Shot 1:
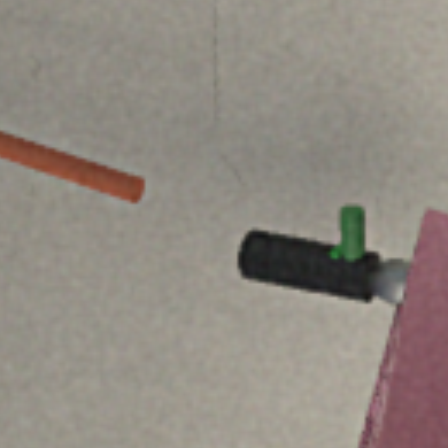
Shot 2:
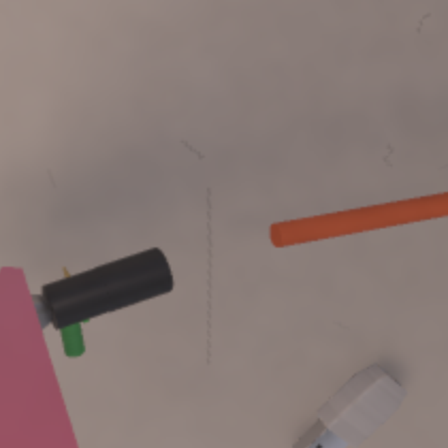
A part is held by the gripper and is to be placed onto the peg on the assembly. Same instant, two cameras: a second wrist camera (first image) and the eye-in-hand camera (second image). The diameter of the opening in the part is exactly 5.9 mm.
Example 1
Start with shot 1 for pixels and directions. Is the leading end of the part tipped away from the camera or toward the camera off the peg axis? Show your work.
If it were straight, the part would be seen about 70° from end-on
It's seen about 64° from end-on
Its rear end leans 70 - 64 = 6° toward the camera, so its leading end points away from the camera
Final answer: Away

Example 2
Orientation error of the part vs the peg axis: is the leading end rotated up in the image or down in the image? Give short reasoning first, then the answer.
Leading end at [249, 254]
20 mm back along its center line: [346, 272]
If it were straight, that would be at [346, 286]
The difference has a component of 12.8 px up in the image
At about 5.49 px/mm, that's 12.8 / 5.49 = 2.3 mm
Its rear end leans asin(2.3 / 20) = 7° that way, so its leading end points down in the image
Final answer: Down

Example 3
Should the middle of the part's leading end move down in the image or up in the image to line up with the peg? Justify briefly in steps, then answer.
Leading end at [249, 254], peg at [137, 190]
Gap along the axis ≈ 28.7 mm
Pushed straight on, it lands at [120, 210]
Its miss has a component of 24.8 px down in the image
Scale that way ≈ 5.04 px/mm
Offset = 24.8 / 5.04 = 4.9 mm
Final answer: Up

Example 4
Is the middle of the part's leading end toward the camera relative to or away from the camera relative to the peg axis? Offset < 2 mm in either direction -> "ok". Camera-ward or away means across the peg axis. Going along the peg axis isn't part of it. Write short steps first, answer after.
Shot 1: leading end at [249, 254], peg at [137, 190]
Shot 2: leading end at [164, 269], peg at [275, 235]
Let g be the gap along the axis, d the offset away from shot 1's camera, and s the offset downward in shot 1
s ≈ 4.9 mm
In shot 1 it looks 23.5 mm out along the axis: 0.89 g + 0.45 d - 0.01 s = 23.5
In shot 2 it looks 2.6 mm across the axis (down is positive): -0.94 d - 0.34 s = 2.6
Solving: g = 28.8 mm, d = -4.5 mm
Final answer: Toward
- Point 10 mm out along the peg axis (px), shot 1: [180, 204]
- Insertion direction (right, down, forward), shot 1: [-0.94, -0.27, 0.20]
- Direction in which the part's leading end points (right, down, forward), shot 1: [-0.95, -0.14, 0.28]
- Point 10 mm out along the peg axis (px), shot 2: [233, 243]
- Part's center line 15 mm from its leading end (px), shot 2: [95, 292]
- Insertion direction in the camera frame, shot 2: [0.96, -0.17, 0.23]
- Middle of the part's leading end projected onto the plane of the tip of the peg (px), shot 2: [290, 245]
